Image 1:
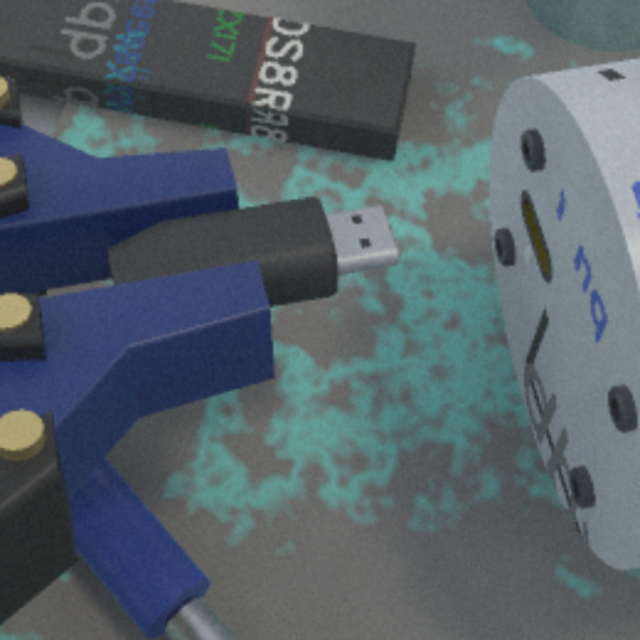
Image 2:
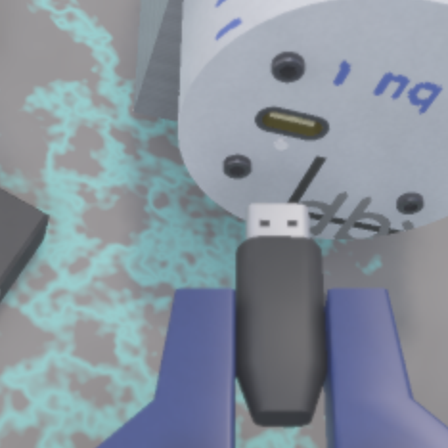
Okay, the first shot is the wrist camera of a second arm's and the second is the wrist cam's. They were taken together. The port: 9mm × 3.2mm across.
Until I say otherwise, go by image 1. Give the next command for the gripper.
Twist the held plug 16.3° clockwise, as seen from its tail end. Move the held plug 2.9 mm down in the image and 0.6 mm towards the camera. Then guide it straight in.
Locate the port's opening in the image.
(536, 236)
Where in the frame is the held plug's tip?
(390, 234)
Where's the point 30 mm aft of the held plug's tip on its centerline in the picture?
(115, 281)
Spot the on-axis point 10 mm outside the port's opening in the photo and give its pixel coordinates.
(447, 251)
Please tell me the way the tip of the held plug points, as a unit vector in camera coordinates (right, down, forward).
[0.98, -0.15, 0.12]
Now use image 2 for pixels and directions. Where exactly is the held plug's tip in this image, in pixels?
(277, 208)
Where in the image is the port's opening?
(292, 124)
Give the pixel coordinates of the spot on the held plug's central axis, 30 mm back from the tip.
(282, 416)
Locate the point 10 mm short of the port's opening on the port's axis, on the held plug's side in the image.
(294, 181)
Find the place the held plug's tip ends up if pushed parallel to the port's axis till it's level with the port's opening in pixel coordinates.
(275, 116)
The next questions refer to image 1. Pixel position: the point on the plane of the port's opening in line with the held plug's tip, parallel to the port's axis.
(530, 210)
